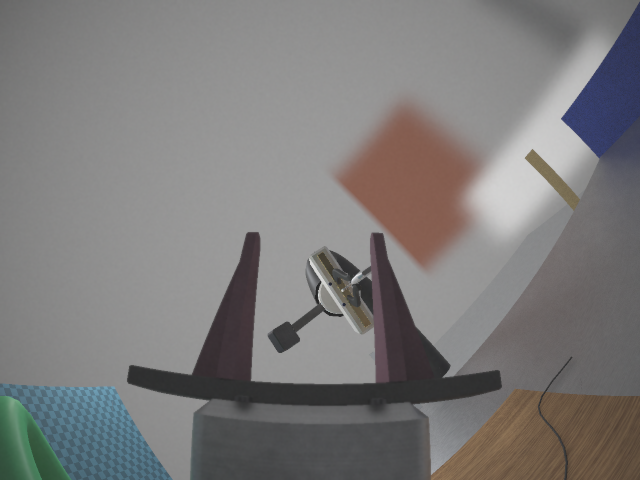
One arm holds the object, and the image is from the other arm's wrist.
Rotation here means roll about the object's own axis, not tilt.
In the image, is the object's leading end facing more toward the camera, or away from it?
Toward
